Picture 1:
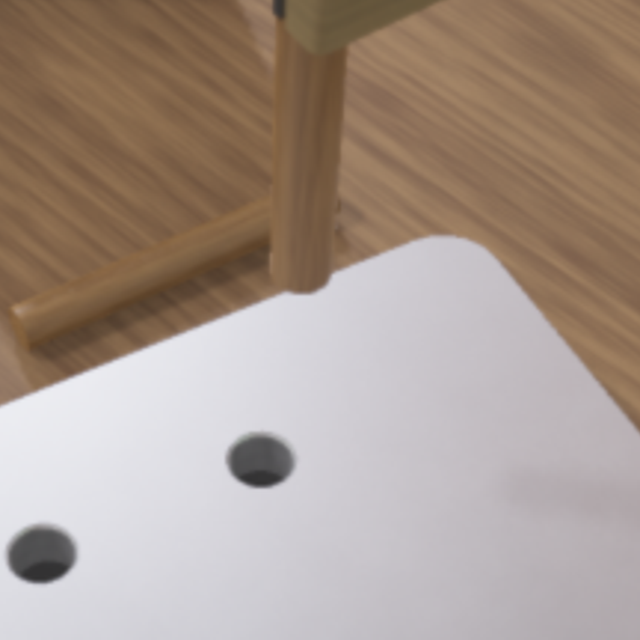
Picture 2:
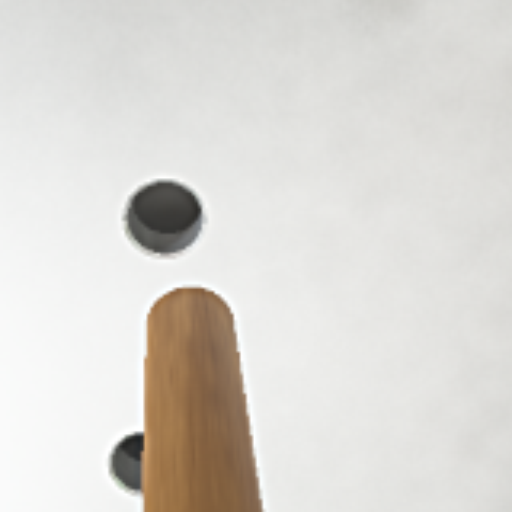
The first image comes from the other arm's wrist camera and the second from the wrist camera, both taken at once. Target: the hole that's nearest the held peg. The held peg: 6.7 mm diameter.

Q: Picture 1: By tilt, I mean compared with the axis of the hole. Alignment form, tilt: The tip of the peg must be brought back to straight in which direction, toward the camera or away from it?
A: The tip must be brought back 3° toward the camera.
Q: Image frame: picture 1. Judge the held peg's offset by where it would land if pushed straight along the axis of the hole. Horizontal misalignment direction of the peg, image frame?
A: right
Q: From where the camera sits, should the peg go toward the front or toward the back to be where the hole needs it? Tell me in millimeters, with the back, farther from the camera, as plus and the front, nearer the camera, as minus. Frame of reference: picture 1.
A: +1.5 mm
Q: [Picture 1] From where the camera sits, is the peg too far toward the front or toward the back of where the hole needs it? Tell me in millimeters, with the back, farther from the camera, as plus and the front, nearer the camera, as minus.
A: -1.5 mm
